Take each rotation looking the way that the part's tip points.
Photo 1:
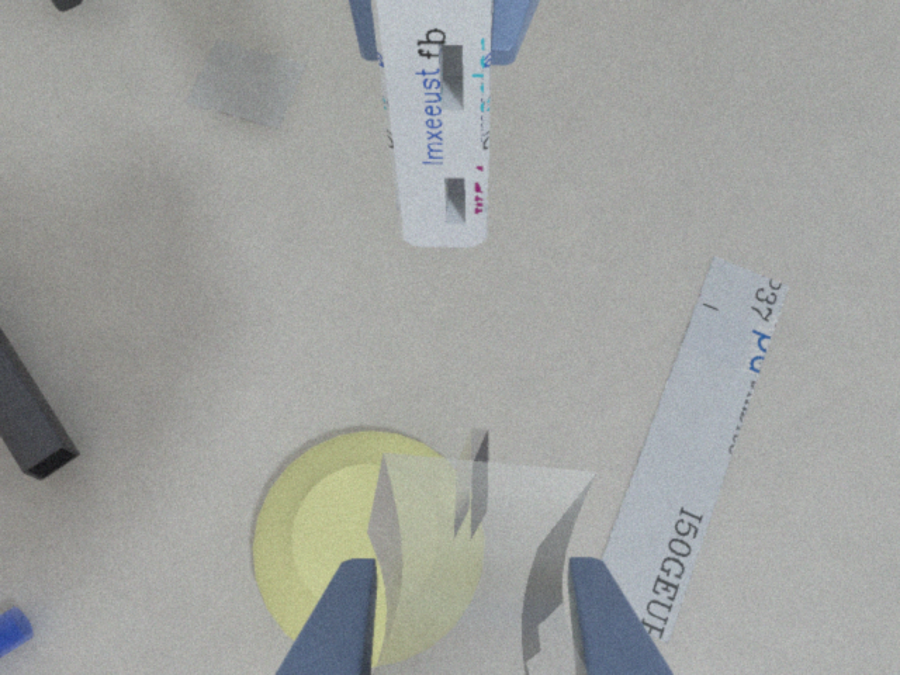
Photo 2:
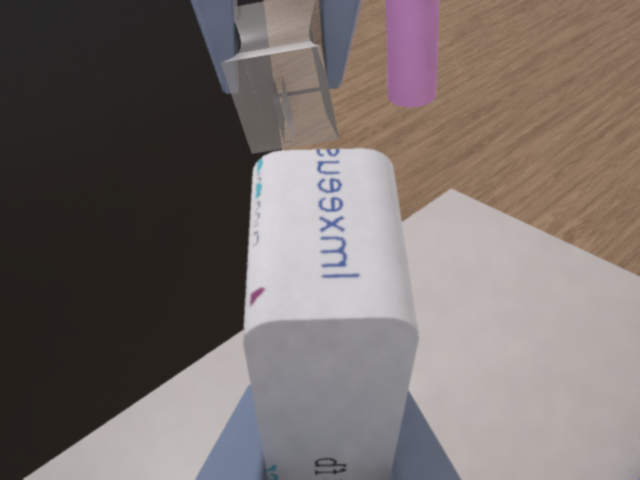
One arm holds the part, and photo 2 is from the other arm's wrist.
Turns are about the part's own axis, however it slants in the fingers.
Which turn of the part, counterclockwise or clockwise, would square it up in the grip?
counterclockwise

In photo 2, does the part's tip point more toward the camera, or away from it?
toward

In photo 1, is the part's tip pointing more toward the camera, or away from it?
away
